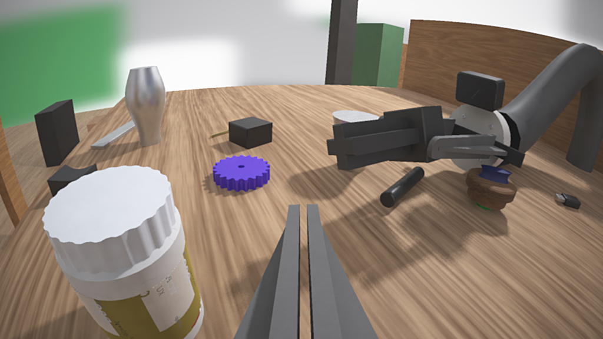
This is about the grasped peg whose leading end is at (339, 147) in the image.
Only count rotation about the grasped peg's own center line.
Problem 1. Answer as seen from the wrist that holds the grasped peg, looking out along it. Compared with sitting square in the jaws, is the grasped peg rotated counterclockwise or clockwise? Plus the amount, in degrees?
clockwise, 21.5°
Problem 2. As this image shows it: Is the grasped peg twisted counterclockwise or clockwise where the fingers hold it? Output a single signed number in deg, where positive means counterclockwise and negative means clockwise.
+21.5
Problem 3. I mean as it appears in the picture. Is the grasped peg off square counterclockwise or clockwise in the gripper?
counterclockwise
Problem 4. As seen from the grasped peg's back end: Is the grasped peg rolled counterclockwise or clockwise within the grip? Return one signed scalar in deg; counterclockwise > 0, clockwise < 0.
-21.5
